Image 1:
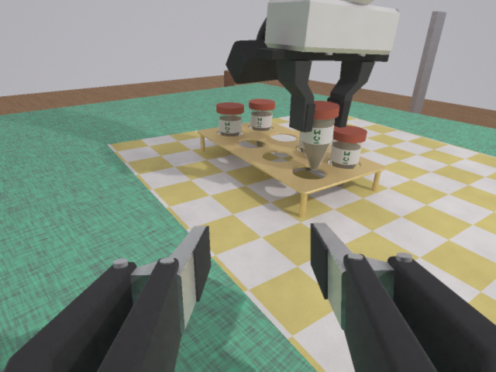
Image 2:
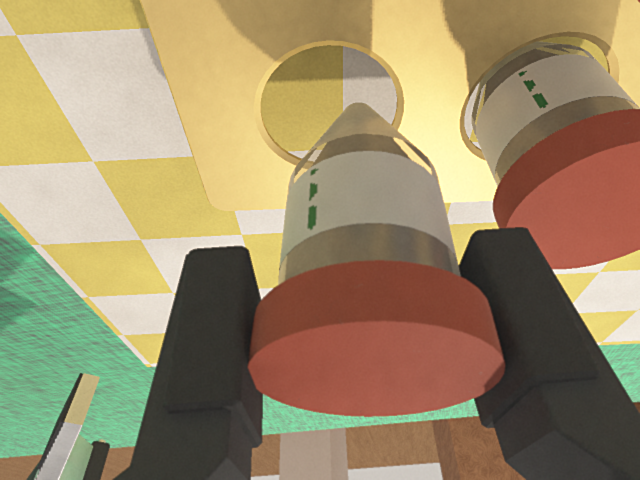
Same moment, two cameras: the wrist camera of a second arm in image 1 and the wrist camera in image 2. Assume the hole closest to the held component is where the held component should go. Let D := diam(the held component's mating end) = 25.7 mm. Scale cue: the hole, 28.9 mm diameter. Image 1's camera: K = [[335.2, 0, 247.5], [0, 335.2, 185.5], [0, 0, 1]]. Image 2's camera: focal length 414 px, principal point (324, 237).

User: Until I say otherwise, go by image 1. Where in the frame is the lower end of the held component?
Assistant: (313, 168)

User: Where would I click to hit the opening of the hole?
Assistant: (309, 171)

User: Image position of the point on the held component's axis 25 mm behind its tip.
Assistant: (316, 141)

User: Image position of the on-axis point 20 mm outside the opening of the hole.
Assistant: (311, 149)

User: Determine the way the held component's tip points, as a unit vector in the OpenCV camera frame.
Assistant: [0.01, 0.89, 0.47]

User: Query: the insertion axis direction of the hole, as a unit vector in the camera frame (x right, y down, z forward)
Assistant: [-0.03, 0.90, 0.44]

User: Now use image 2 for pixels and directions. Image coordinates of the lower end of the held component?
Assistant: (358, 115)

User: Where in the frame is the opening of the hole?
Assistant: (329, 115)

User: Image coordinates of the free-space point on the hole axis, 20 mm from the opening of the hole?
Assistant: (334, 180)

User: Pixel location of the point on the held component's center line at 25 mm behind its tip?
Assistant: (362, 203)

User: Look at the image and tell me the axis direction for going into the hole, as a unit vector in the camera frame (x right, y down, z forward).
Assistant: [-0.03, -0.78, 0.63]

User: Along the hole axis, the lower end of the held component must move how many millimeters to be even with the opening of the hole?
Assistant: 1.3 mm

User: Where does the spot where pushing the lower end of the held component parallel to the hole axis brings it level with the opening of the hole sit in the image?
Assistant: (357, 112)

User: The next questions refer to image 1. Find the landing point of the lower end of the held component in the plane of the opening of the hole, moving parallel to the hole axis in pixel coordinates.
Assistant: (313, 170)

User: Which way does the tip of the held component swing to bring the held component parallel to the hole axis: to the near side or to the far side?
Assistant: Near side

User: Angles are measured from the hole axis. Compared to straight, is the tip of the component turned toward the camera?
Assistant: No

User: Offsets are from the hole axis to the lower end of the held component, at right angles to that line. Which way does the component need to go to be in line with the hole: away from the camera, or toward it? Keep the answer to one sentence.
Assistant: It needs to go toward the camera.

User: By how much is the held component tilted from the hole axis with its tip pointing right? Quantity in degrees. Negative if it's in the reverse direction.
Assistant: +2

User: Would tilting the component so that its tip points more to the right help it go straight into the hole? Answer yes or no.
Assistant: no

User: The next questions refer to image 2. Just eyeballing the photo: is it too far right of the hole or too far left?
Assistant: It's too far right.

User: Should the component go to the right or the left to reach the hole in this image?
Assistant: The left
